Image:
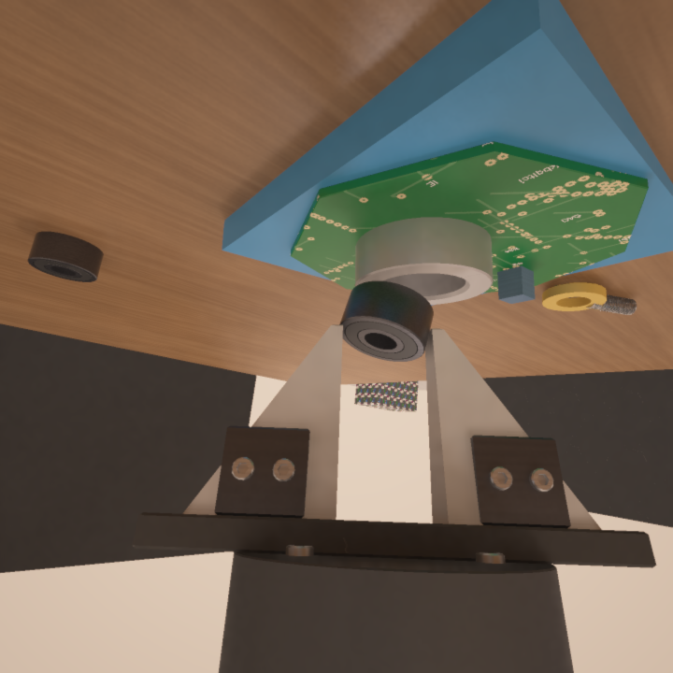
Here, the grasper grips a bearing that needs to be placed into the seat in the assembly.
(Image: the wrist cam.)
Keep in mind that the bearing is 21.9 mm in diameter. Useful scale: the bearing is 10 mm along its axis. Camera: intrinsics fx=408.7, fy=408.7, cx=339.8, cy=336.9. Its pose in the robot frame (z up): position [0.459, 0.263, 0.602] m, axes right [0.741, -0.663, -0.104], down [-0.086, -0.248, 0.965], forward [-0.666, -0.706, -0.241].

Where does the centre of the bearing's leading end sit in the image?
(390,306)
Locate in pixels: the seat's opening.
(421,288)
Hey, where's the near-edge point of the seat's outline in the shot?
(423,274)
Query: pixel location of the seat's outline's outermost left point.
(379,289)
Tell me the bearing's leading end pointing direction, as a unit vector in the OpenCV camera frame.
[0.30, -0.86, 0.42]
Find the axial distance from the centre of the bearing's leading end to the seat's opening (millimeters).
5.5 mm
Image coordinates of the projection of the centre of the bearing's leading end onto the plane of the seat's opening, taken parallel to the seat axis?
(390,286)
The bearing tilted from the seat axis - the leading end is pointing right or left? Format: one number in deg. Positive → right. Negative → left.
13.3
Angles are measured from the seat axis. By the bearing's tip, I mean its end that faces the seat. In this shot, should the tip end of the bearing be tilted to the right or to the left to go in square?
It should be tilted to the left.
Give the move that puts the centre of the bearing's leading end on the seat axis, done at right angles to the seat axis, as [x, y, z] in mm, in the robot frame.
[5.2, -6.5, -0.7]
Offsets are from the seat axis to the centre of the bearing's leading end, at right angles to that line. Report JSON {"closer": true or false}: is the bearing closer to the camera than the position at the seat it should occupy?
{"closer": true}
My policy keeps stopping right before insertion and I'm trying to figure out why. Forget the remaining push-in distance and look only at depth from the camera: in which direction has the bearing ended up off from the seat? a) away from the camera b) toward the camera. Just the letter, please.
b
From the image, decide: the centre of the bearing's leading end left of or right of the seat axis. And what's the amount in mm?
Left, 8.0 mm
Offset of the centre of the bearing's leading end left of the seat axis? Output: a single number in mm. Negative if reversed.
8.0
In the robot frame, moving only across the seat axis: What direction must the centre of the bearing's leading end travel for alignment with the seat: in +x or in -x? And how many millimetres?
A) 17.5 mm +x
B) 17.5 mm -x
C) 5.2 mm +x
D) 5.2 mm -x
C
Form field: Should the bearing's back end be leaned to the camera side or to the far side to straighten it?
The back end should be leaned 17.7° to the far side.
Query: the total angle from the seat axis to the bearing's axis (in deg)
22.0°
